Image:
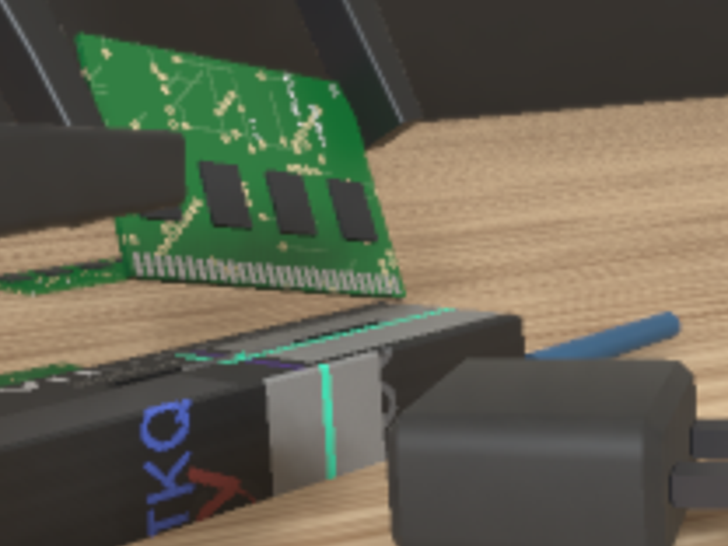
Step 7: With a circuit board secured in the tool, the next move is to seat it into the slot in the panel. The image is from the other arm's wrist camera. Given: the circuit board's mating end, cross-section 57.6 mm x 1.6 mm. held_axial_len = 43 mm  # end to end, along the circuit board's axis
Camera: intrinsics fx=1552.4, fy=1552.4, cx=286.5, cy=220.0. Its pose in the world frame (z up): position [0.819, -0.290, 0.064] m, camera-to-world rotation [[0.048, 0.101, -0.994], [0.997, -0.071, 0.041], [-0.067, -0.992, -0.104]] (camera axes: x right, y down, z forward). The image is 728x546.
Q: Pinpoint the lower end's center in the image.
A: (276, 289)

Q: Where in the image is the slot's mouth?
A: (258, 350)

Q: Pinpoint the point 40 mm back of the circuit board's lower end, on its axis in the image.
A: (223, 78)

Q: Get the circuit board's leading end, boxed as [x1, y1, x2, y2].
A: [130, 276, 403, 300]

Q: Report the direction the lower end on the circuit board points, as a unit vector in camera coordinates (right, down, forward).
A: [0.23, 0.89, -0.40]

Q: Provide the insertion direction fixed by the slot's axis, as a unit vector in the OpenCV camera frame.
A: [0.07, 0.99, 0.10]

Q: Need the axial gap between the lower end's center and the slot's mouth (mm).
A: 9.3 mm

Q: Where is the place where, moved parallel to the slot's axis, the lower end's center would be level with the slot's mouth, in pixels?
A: (280, 345)

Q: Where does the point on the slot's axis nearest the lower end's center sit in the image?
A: (254, 293)

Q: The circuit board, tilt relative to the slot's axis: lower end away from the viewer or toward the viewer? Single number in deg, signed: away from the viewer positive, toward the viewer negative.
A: -30

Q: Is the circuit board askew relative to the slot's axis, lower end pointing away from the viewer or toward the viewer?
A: toward

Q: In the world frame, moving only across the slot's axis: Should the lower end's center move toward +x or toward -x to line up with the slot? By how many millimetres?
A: Unclear from this view: somewhere between 1.0 mm -x and 12.0 mm +x. A closer look or another angle would help.

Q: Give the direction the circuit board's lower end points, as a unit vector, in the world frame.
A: [0.50, 0.15, -0.86]

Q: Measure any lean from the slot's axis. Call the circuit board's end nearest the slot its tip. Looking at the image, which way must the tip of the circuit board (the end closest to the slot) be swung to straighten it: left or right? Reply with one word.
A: left

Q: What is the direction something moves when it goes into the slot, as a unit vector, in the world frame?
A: [0.00, 0.00, -1.00]

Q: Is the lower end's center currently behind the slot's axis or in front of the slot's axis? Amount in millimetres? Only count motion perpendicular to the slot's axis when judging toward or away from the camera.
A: Can't tell exactly from this view: somewhere between 8.0 mm in front and 5.0 mm behind. A closer look or another angle would help.

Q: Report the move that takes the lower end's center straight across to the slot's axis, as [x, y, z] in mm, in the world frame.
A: [2.8, -3.7, 0.0]

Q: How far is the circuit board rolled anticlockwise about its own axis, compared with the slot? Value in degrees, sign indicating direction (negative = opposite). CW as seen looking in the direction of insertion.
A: 0

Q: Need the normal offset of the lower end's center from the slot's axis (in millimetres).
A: 4.6 mm
